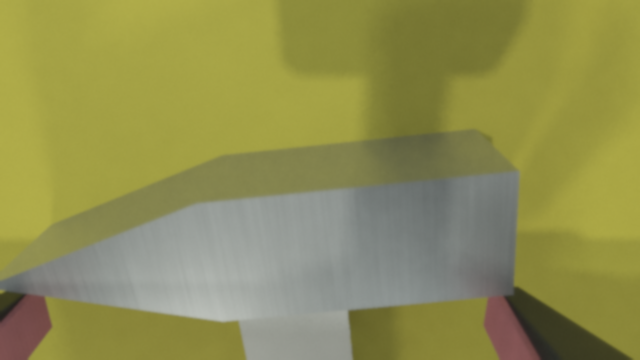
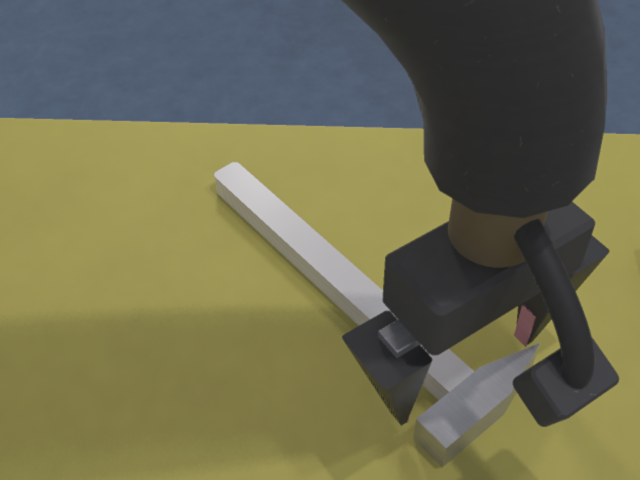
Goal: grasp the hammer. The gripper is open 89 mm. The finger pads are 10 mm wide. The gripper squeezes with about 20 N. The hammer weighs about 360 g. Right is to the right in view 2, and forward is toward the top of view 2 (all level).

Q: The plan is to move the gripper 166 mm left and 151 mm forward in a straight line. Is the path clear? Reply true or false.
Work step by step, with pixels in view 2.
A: Path of the gripper's tip: [463, 377] to [205, 194]
Height above the table: 12 mm to 12 mm
Nothing is in the way.
Answer: true
